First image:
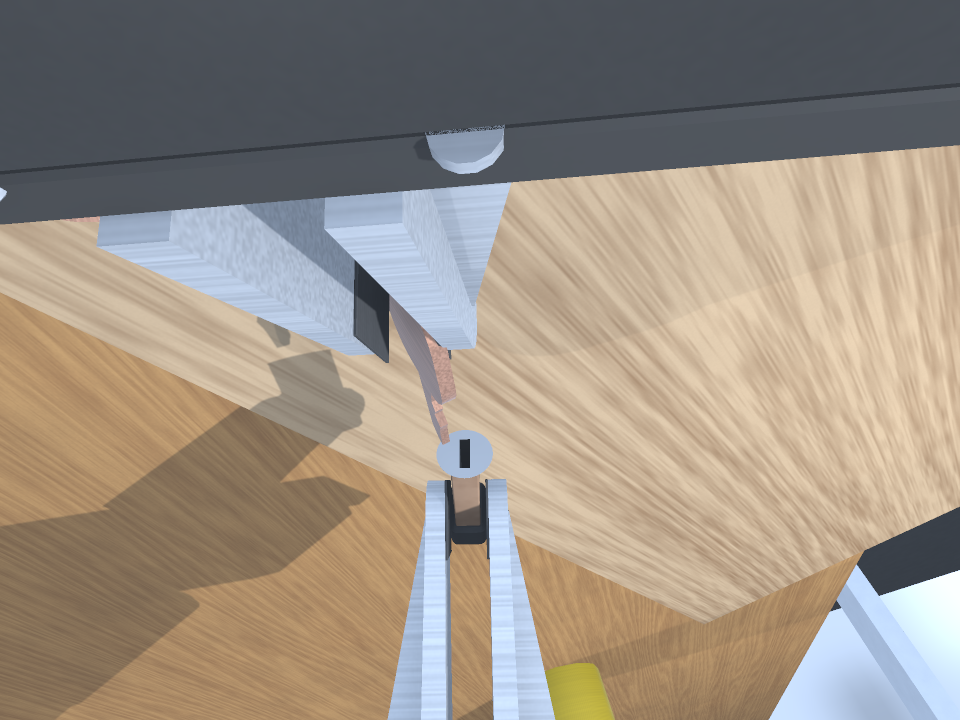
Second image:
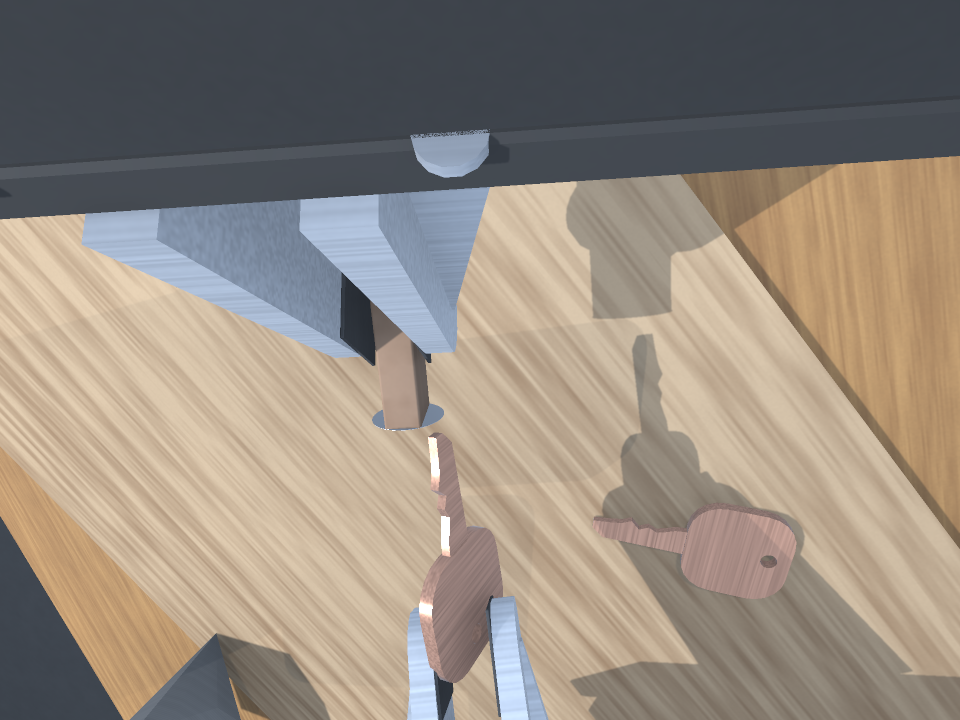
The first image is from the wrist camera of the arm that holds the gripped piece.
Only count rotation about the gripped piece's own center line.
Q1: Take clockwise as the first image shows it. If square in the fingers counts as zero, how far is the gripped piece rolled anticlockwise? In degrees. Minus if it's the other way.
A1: 28
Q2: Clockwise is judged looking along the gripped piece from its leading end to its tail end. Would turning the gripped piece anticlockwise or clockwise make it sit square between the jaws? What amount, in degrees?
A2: anticlockwise, 28°
